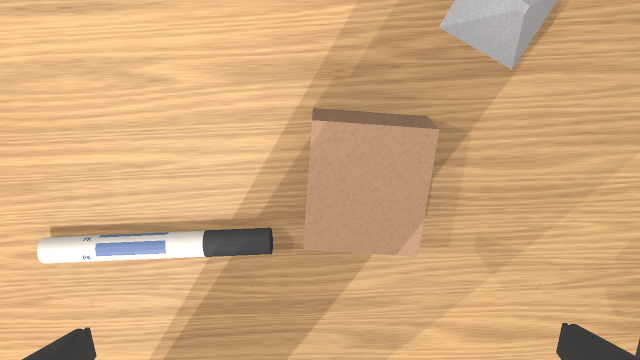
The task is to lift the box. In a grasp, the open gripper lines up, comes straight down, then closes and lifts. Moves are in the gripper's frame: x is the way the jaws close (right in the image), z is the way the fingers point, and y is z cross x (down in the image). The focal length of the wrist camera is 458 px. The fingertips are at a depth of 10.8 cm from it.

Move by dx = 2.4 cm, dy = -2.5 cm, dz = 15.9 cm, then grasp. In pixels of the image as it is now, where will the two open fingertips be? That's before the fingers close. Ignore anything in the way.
(265, 101) and (468, 99)

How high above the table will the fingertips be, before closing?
1.1 cm

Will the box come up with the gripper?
No

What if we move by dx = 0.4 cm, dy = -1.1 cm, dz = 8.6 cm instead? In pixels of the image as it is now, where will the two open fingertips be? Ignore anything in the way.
(198, 171) and (469, 168)
